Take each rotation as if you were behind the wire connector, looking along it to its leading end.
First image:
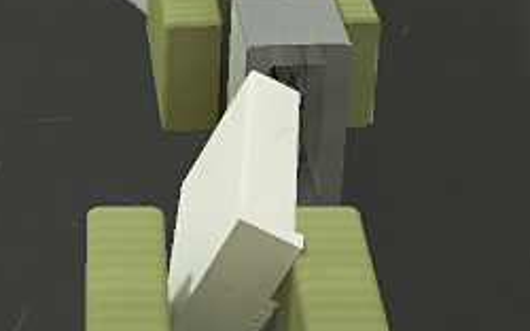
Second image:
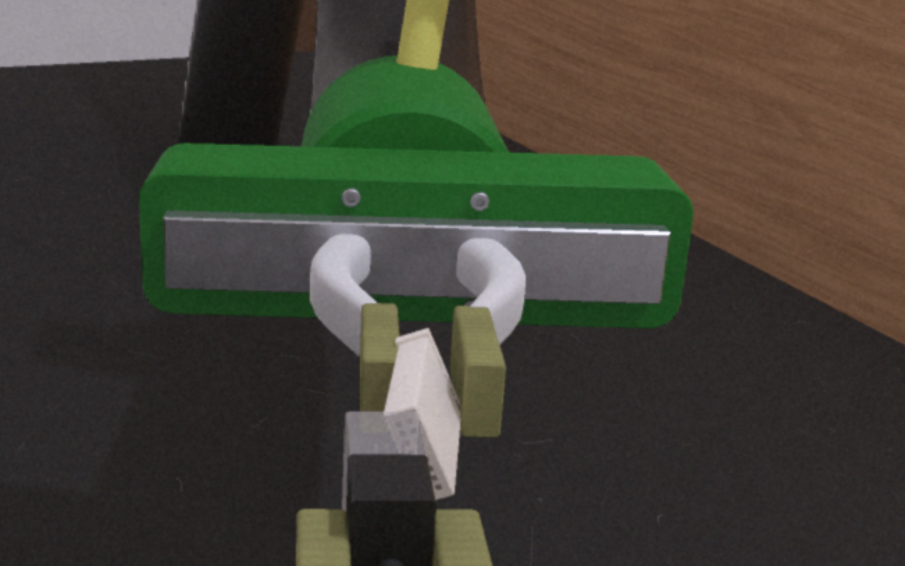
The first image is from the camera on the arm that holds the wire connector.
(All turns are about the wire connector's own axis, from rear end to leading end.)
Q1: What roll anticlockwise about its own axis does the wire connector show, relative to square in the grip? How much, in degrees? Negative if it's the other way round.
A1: -24
